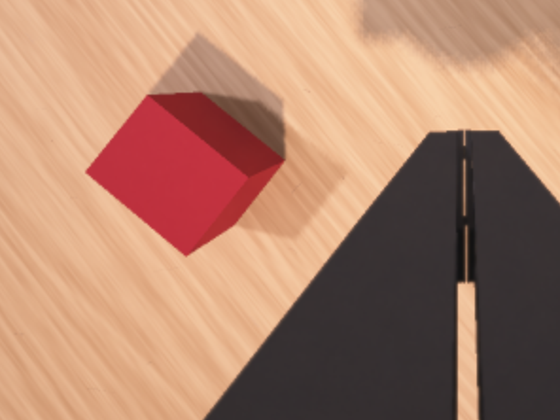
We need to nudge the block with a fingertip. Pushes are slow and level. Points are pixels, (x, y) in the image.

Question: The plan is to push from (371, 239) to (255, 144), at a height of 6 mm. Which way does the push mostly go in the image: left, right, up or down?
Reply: left

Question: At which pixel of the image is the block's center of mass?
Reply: (194, 165)

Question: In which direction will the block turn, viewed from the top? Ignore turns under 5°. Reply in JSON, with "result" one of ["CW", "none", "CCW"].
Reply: {"result": "CCW"}
